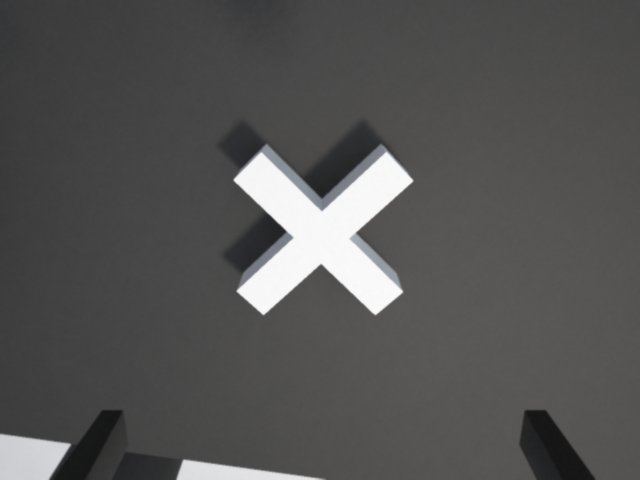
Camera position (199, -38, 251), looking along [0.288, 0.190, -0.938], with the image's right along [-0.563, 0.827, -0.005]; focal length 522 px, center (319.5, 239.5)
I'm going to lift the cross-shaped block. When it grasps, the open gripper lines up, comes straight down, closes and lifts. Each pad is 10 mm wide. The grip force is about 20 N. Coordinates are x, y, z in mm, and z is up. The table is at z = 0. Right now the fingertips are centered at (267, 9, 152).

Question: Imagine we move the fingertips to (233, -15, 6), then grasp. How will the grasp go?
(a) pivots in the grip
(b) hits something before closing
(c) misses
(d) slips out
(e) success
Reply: d

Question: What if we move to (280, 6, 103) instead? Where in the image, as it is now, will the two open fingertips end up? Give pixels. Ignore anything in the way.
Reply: (154, 347) and (435, 347)

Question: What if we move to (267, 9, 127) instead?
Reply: (158, 365) and (488, 365)

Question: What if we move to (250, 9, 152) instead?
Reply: (161, 376) and (573, 376)

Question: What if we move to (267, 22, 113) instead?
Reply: (208, 359) and (507, 359)

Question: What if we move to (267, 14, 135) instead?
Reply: (168, 394) and (515, 394)

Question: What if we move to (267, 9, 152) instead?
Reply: (126, 426) and (521, 426)
